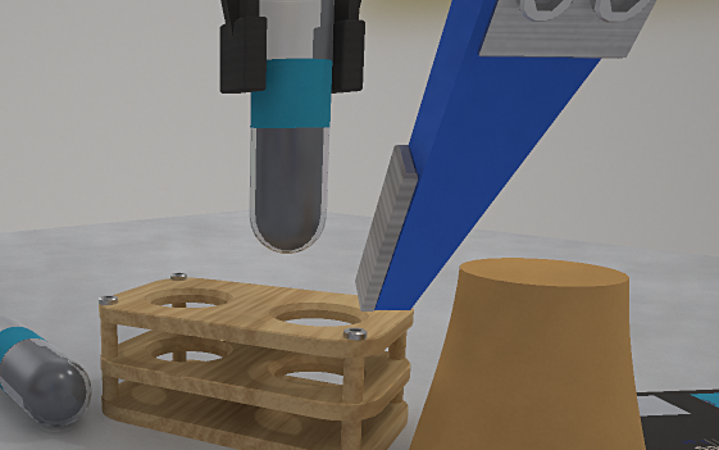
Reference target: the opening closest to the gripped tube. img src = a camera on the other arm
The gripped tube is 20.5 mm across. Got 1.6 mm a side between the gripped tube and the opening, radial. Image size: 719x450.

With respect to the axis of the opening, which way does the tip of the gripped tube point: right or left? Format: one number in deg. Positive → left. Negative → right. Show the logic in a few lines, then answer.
Tip at (286, 252)
50 mm back along its center line: (291, 59)
If it were straight, that would be at (290, 60)
The difference has a component of 0.5 px right
At about 3.95 px/mm, that's 0.5 / 3.95 = 0.1 mm
Its tail end leans asin(0.1 / 50) = 0° that way
So: 0
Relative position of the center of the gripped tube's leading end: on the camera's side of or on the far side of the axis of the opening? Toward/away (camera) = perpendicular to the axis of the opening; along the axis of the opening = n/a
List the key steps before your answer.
Tip at (286, 252), opening at (318, 313)
Gap along the axis ≈ 17.8 mm
Pushed straight in, it lands at (285, 316)
Its miss has a component of 4.3 px towards the camera
Scale that way ≈ 0.88 px/mm
Offset = 4.3 / 0.88 = 4.9 mm
So: camera's side
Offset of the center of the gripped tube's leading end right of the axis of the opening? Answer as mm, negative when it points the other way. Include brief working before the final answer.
Tip at (286, 252), opening at (318, 313)
Gap along the axis ≈ 17.8 mm
Pushed straight in, it lands at (285, 316)
Its miss has a component of 32.9 px left
Scale that way ≈ 3.67 px/mm
Offset = 32.9 / 3.67 = 9.0 mm
So: -9.0
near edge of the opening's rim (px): (319, 324)
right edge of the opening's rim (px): (362, 315)
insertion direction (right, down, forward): [0.01, 0.98, 0.20]
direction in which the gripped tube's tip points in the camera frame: [0.01, 0.98, 0.20]
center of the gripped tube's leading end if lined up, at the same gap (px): (320, 250)
